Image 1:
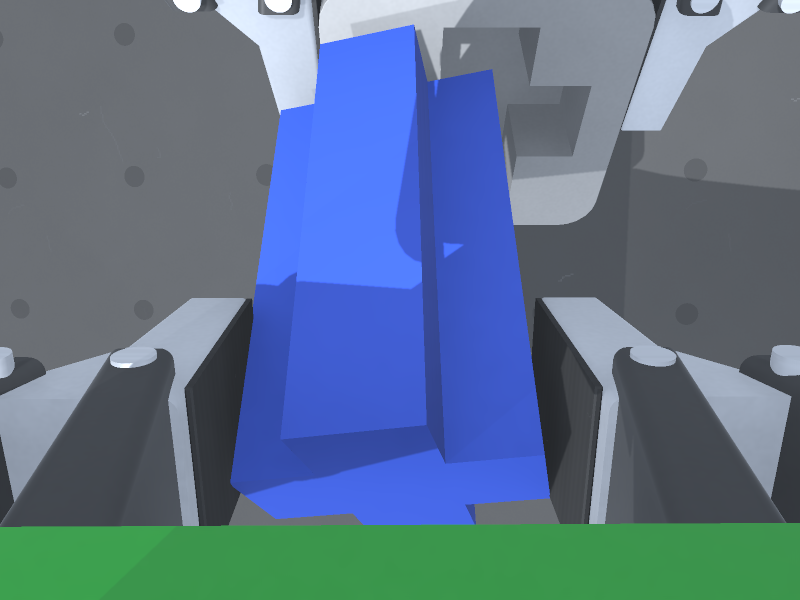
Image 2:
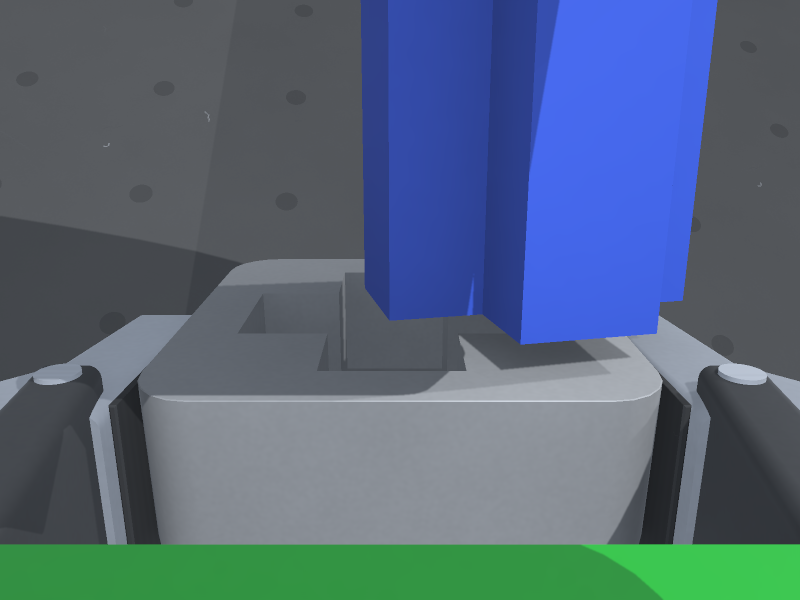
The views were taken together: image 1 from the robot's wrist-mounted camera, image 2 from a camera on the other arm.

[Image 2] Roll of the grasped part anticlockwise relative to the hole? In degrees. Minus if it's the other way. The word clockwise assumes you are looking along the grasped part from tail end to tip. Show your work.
Across its tip, its midline runs from (376, 302) to (646, 286)
Matched to the hole, that would run from (373, 294) to (662, 294)
So it's rolled about 13° anticlockwise
Answer: 13

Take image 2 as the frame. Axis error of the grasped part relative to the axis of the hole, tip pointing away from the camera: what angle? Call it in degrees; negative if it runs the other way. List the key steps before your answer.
If it were straight, the grasped part would be seen about 72° from end-on
It's seen about 76° from end-on
Its tail end leans 76 - 72 = 4° further from the camera, so its tip points nearer to the camera
Answer: -4

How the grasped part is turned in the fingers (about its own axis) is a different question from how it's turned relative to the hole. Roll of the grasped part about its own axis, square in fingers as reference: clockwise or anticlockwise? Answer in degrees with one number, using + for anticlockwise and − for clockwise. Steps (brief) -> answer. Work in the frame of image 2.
Across its tip, its midline runs from (376, 302) to (646, 286)
Square in the fingers, that would run from (373, 294) to (662, 294)
So it's rolled about 13° anticlockwise
Answer: 13

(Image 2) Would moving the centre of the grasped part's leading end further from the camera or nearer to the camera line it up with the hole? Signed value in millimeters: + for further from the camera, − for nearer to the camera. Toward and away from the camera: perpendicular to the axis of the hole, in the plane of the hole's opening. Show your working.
Image 2: tip at (517, 294), hole at (393, 311)
Image 1: tip at (393, 124), hole at (480, 122)
Let g be the gap along the axis, d the offset away from image 2's camera, and s the offset to the right in image 2
s ≈ 17.4 mm
In image 2 it looks 2.4 mm out along the axis: 0.94 g + 0.33 d - 0.03 s = 2.4
In image 1 it looks -2.4 mm out along the axis: 0.61 g + 0.75 d - 0.23 s = -2.4
Solving: g = 3.3 mm, d = -0.5 mm
Answer: 0.5
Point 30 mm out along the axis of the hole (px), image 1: (494, 232)
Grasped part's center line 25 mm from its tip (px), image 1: (394, 222)
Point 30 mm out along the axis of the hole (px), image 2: (392, 91)
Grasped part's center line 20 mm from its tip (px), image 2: (525, 145)
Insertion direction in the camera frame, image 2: [0.00, 0.95, 0.32]
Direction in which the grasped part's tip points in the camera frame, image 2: [0.00, 0.97, 0.26]
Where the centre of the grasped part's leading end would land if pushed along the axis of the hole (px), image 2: (516, 316)
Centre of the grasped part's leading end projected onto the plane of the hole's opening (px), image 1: (393, 113)

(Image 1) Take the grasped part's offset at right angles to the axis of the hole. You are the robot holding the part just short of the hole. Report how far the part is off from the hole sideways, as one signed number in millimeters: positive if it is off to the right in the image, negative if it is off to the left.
-16.9 mm

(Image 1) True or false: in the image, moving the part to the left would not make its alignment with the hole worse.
False
